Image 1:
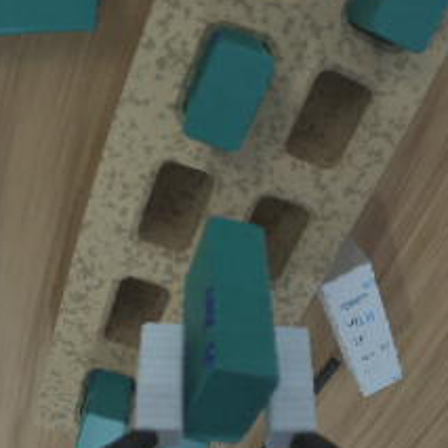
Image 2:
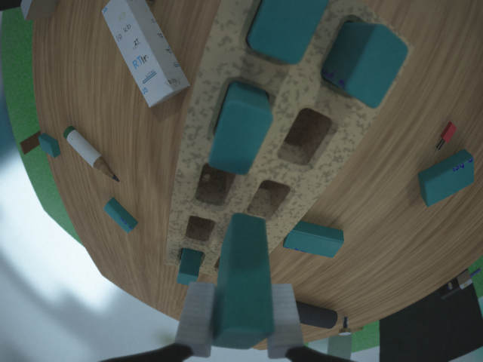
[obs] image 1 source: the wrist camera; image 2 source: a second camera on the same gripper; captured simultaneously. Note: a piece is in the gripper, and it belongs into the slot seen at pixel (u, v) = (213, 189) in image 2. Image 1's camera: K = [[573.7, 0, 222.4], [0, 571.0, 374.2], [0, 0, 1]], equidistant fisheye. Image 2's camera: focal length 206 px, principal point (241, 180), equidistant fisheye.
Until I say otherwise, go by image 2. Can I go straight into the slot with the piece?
Not yet. Tilt the piece's rear end 10° away from the camera, pivoting on its leading end. Turn it 3° clockwise, as seen from its rear end. Move the piece 13.9 mm left and 4.9 mm toward the camera. Then push it straight in.
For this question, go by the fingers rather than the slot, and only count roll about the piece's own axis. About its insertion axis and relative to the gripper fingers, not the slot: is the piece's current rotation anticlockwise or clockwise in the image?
clockwise
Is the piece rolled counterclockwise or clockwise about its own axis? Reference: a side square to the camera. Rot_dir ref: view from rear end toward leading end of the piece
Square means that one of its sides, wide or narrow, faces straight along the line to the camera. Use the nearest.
clockwise
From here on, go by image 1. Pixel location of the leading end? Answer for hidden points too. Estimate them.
(222, 257)
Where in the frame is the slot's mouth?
(270, 243)
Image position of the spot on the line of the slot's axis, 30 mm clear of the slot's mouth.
(281, 305)
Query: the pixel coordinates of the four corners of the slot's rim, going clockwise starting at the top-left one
(262, 194), (315, 214), (277, 287), (227, 271)
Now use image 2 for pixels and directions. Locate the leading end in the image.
(242, 234)
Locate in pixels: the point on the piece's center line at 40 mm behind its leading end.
(239, 331)
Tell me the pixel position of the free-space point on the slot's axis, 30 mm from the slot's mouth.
(204, 246)
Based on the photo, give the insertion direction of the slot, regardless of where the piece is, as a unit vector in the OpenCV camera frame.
[0.02, -0.65, 0.76]
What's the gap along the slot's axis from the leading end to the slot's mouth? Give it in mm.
20.0 mm
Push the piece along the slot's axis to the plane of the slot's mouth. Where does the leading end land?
(242, 199)
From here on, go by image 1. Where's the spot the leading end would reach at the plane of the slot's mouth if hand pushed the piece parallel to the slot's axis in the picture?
(221, 220)
